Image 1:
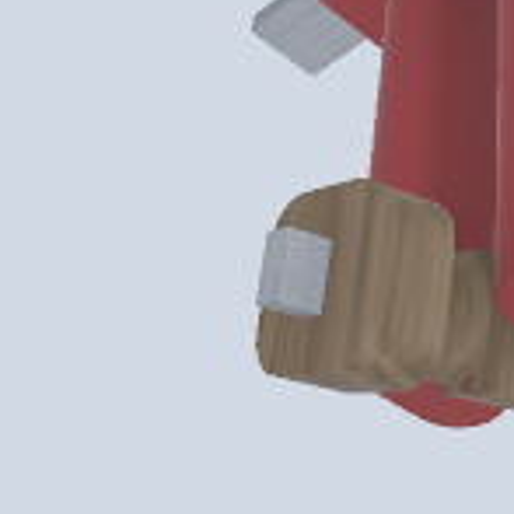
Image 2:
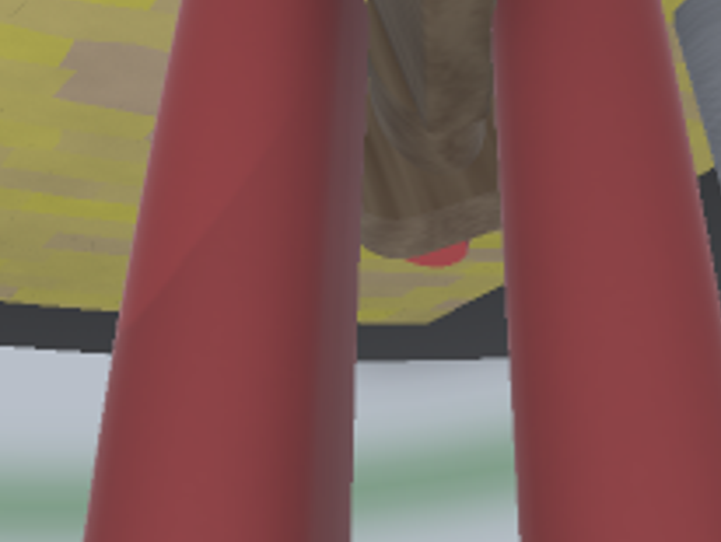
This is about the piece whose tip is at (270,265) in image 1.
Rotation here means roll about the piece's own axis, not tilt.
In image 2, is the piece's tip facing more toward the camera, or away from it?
Away
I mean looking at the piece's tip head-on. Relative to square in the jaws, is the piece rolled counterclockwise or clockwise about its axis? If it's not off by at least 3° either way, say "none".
Clockwise
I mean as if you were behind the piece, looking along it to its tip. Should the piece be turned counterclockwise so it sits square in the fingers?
No
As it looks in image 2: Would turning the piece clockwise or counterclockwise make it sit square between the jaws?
Clockwise
